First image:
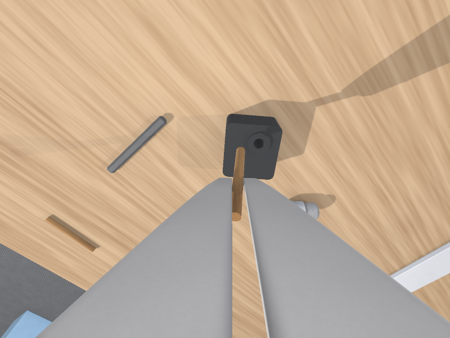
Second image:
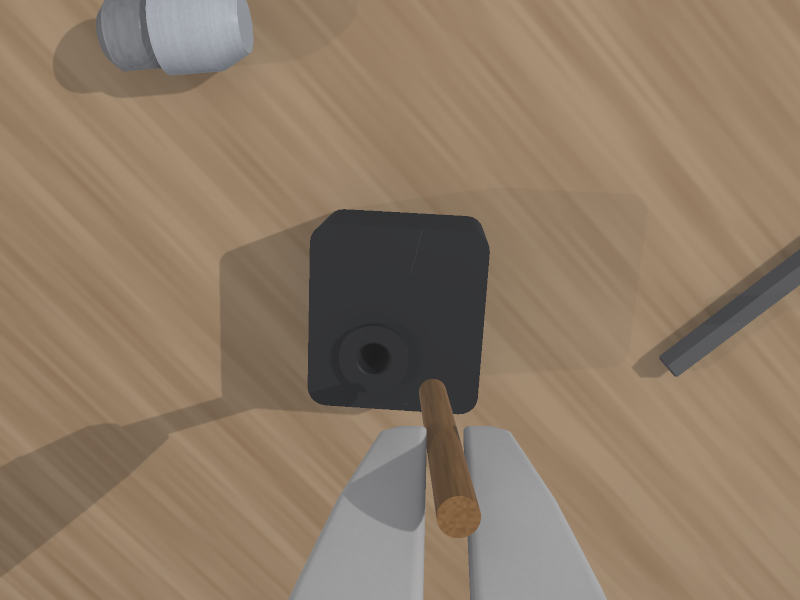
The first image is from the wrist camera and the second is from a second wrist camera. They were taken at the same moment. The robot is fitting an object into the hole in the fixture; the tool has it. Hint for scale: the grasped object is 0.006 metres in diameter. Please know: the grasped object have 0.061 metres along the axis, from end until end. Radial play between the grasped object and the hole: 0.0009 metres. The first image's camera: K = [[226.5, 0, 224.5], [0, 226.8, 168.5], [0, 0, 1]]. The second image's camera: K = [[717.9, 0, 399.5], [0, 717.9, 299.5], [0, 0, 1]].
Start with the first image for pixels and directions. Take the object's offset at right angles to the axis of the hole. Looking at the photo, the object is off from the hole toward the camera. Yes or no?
Yes
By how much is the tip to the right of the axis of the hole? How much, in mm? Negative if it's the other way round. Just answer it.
-13.8
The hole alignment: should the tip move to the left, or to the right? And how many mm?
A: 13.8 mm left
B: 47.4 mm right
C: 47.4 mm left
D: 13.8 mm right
D
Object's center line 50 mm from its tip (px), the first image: (236, 200)
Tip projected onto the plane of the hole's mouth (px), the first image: (240, 141)
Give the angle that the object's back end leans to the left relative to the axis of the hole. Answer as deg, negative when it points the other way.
5
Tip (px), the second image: (432, 392)
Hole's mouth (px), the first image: (259, 143)
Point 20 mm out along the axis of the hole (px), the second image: (365, 390)
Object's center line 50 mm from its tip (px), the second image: (451, 483)
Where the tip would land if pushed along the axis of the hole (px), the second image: (433, 365)
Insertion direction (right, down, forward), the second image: [0.05, -0.26, 0.96]
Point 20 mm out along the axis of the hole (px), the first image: (262, 155)
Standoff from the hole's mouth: 16.8 mm
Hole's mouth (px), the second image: (373, 359)
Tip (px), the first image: (240, 150)
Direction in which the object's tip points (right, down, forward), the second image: [-0.01, -0.15, 0.99]
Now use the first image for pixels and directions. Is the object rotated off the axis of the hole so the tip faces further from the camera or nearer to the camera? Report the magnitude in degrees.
Nearer, 5°
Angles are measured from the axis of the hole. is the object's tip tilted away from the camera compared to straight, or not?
no
